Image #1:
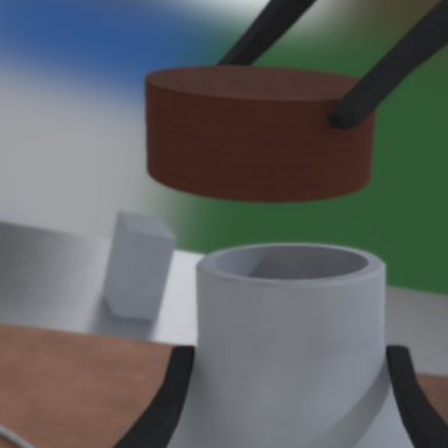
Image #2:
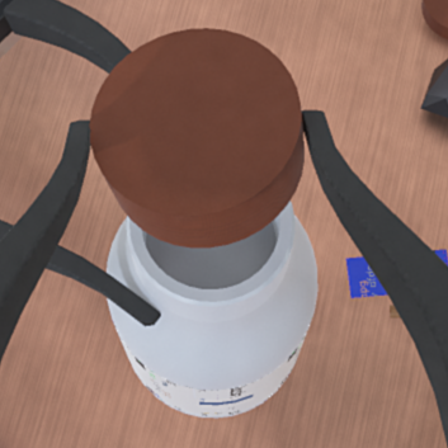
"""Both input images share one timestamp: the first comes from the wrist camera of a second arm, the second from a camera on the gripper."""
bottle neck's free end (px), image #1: (290, 261)
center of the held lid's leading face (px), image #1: (259, 172)
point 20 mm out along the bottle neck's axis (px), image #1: (290, 174)
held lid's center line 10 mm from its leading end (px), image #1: (260, 125)
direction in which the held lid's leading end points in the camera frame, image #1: [-0.05, 0.91, 0.41]
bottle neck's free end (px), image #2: (210, 220)
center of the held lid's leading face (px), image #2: (205, 154)
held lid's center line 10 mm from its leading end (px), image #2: (199, 135)
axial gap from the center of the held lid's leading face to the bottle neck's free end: 21.2 mm
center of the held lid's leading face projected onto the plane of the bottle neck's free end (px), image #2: (206, 187)
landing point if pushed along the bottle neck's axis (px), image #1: (260, 267)
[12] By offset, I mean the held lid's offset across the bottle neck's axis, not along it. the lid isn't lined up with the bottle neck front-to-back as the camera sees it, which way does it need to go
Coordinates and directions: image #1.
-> back, away from the camera
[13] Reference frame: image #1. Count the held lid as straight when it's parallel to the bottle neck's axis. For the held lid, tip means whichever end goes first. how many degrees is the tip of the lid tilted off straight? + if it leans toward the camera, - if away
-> -7°
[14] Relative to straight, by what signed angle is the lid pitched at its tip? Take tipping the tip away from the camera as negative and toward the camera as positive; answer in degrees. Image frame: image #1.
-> -7°
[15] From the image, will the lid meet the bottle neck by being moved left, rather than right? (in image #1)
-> No
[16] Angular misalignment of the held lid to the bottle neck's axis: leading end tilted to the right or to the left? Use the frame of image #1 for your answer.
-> left
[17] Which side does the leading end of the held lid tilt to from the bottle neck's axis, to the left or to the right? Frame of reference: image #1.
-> left
